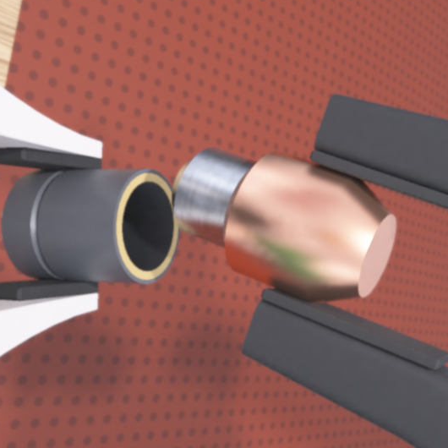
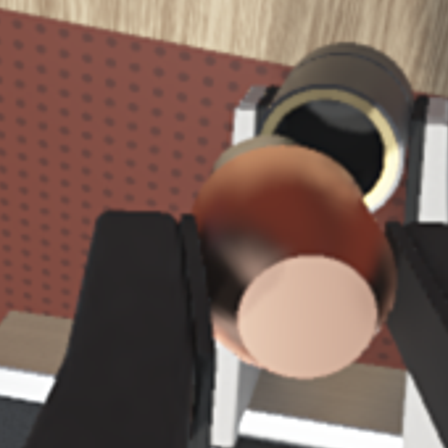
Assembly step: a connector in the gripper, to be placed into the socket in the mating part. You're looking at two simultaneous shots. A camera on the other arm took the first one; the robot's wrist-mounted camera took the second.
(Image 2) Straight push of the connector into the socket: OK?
Not yet. Tilt the connector's rear end 17° to the left and 7° further from the camera, pivoting on its tip. Shift the connector 6.0 mm to the right and 4.0 mm nearer to the camera. Then push it straight in.
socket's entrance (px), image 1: (149, 226)
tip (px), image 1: (191, 186)
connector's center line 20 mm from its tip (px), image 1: (293, 224)
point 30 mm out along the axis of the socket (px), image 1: (307, 229)
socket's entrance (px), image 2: (326, 154)
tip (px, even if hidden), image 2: (263, 183)
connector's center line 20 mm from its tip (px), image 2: (285, 250)
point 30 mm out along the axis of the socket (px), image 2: (289, 245)
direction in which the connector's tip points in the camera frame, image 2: [0.03, -0.31, 0.95]
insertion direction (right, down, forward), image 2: [0.34, -0.30, 0.89]
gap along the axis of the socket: 9.1 mm
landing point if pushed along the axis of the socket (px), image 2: (275, 160)
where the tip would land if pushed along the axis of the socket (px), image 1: (145, 186)

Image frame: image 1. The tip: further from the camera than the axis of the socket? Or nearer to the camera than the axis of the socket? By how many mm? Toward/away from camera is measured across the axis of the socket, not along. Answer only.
1.3 mm nearer

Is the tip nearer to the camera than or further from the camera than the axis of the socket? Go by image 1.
nearer
